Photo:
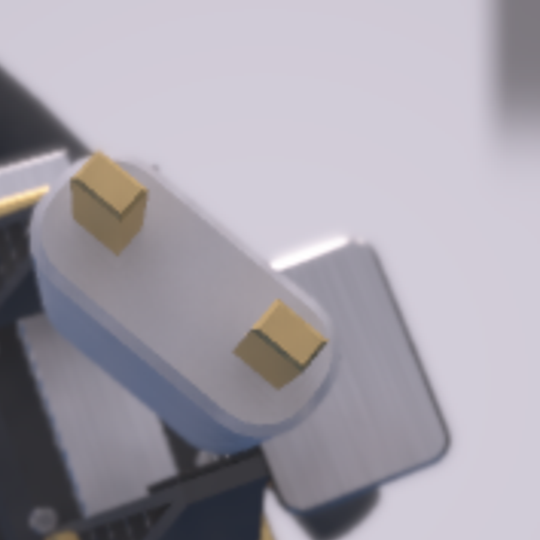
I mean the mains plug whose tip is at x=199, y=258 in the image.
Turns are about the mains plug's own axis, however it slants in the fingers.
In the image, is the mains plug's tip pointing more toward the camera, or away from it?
toward
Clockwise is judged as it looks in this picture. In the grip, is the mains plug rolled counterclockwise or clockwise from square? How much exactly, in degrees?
counterclockwise, 31°
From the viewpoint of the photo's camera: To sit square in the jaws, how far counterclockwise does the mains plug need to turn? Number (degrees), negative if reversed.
-31
